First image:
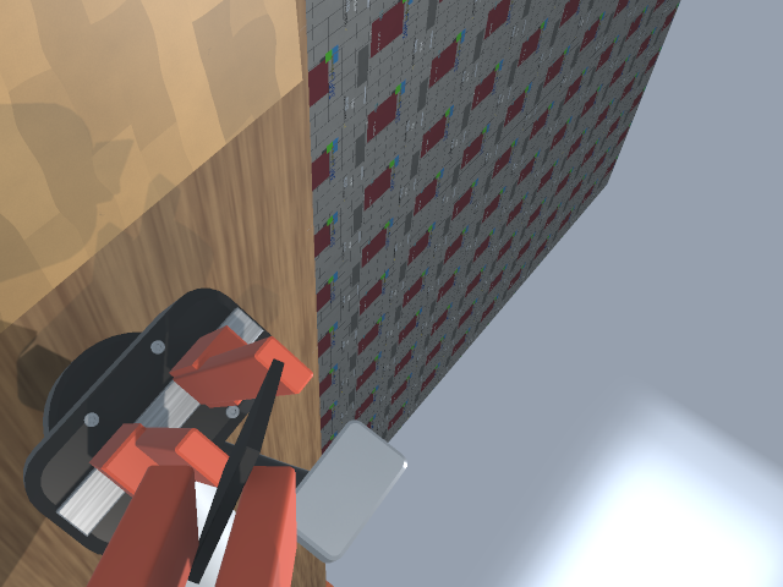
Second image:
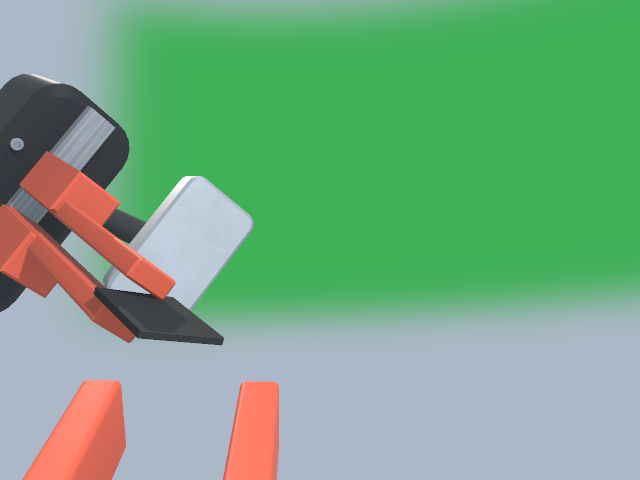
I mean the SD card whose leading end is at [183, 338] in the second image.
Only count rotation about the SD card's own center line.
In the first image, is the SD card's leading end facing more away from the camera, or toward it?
away
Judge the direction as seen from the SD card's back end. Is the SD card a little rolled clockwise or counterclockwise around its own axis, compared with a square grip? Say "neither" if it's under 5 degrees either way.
clockwise
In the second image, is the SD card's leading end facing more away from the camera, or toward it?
toward
